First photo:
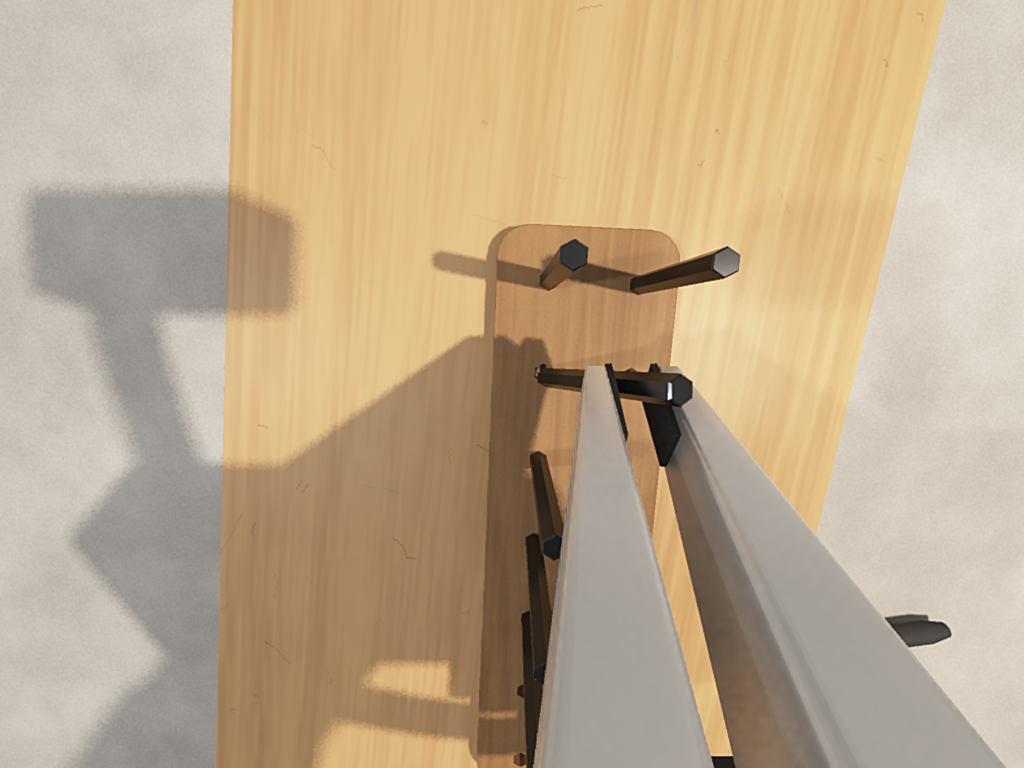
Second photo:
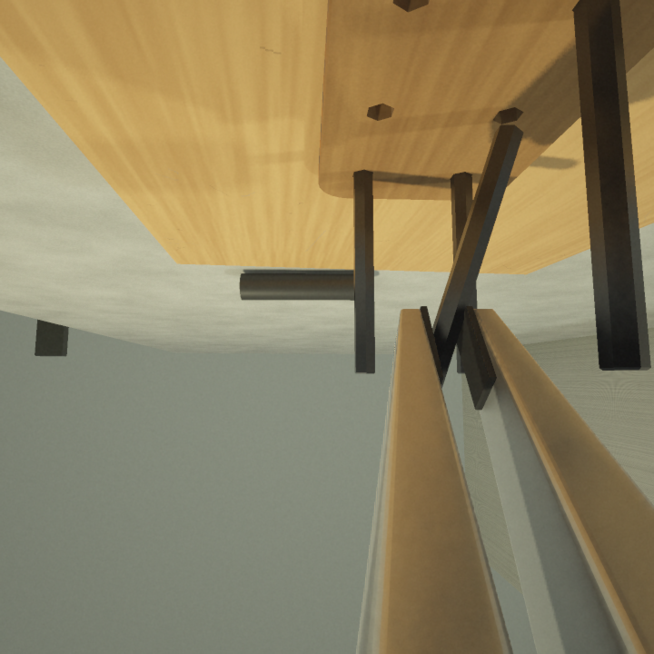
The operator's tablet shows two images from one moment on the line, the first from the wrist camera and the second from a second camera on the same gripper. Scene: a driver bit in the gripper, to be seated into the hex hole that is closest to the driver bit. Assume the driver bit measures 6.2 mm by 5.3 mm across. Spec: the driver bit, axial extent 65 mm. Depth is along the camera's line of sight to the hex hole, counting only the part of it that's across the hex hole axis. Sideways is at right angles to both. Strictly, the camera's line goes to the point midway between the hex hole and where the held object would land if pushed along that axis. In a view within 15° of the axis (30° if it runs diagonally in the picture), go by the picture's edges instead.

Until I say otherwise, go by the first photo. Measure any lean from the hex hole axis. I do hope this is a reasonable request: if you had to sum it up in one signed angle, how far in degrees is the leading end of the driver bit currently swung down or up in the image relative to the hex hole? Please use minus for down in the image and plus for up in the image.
-5.3°
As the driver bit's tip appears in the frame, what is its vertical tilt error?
Tip tilted down
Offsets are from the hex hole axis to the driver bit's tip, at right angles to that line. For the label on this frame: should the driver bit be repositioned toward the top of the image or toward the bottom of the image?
Top
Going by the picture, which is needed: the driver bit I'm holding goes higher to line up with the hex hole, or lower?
higher
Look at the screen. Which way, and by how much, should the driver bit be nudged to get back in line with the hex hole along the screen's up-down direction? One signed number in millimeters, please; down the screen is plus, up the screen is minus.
-1 mm
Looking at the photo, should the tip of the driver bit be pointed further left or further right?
It should be pointed further right.
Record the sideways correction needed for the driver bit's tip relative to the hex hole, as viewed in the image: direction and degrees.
Right, 18.0°
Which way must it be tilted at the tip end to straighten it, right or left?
right
